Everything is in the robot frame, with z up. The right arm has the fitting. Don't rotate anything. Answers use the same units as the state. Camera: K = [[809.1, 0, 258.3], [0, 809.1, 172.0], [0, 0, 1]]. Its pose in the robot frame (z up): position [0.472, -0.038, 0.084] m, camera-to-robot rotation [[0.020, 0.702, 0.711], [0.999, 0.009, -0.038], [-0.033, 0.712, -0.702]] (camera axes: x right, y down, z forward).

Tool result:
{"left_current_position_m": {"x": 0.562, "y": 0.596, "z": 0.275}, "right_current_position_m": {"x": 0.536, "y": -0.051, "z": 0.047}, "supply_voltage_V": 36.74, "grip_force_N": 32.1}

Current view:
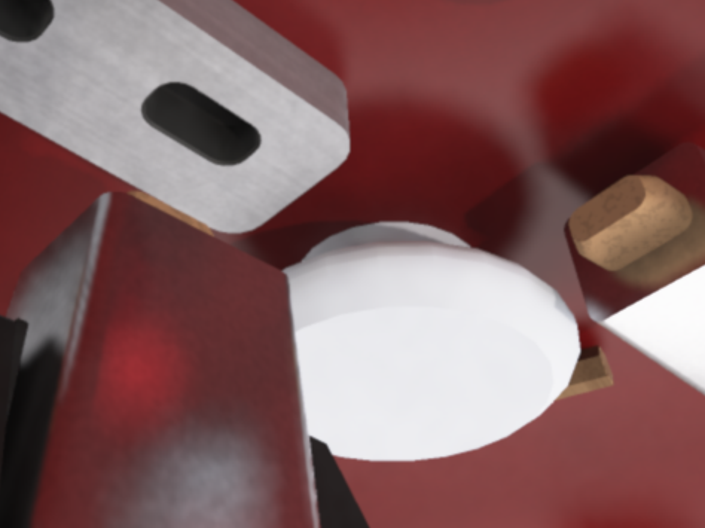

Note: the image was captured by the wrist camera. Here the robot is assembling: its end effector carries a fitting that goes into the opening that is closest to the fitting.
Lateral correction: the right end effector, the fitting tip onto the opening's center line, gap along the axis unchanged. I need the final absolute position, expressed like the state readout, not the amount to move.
{"x": 0.540, "y": -0.049, "z": 0.047}
